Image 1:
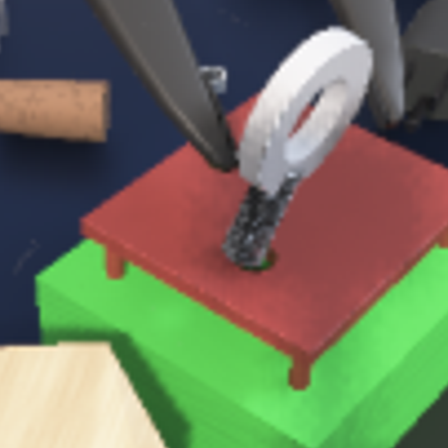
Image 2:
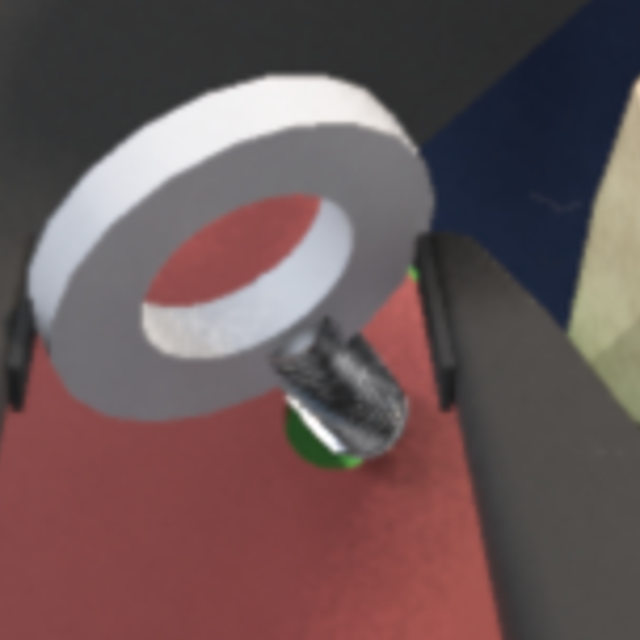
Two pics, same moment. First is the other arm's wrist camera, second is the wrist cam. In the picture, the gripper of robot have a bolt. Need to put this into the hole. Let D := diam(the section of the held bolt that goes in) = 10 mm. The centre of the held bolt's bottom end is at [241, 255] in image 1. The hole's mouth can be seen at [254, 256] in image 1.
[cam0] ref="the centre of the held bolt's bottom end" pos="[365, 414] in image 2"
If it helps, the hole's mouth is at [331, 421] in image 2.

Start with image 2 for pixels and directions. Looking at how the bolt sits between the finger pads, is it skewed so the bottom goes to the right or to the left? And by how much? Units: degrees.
Right, 21 degrees
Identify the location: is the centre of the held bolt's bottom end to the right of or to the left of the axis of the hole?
Right
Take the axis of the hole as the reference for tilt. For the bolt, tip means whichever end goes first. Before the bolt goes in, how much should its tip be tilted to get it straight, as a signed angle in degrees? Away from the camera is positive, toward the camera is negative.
-4°
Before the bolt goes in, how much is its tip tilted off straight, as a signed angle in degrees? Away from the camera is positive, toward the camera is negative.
+4°
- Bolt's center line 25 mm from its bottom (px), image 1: [282, 165]
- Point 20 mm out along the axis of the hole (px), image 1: [258, 189]
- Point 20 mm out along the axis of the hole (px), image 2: [340, 338]
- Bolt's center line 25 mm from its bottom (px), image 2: [285, 315]
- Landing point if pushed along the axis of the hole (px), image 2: [364, 421]
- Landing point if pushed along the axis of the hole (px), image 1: [240, 260]
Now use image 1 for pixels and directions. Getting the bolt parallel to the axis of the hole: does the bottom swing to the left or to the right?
Right
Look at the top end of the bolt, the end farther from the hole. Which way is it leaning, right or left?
Right
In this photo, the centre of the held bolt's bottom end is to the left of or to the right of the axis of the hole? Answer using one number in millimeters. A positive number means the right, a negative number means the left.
-3.1
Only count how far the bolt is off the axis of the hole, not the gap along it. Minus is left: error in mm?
-3.1 mm
